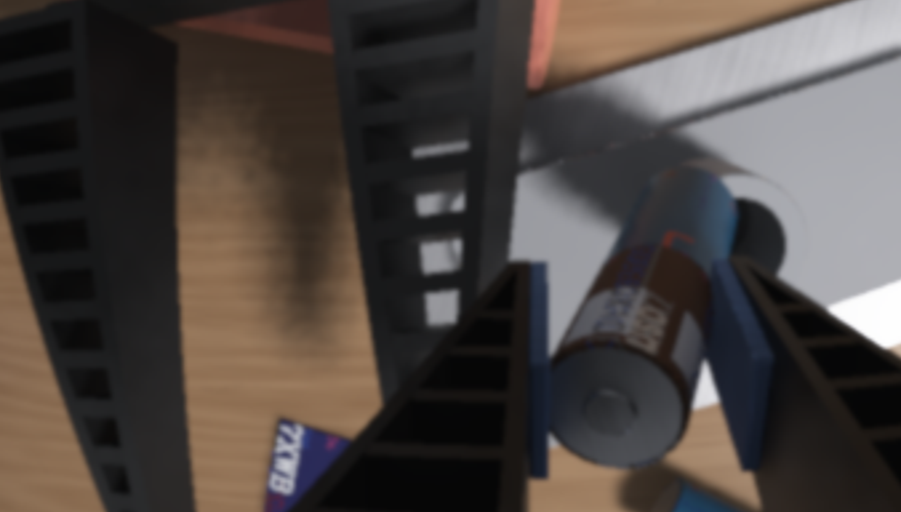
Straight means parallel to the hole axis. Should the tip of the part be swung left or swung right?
It should be swung left.

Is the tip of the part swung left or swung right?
It's swung right.

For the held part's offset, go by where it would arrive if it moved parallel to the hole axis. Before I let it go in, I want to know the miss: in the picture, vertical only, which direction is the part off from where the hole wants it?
Up

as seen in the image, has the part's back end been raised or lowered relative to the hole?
it's been lowered.

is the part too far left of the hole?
yes

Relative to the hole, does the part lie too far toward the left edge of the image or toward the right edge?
It lies too far toward the left edge.

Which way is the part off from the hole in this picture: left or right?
left
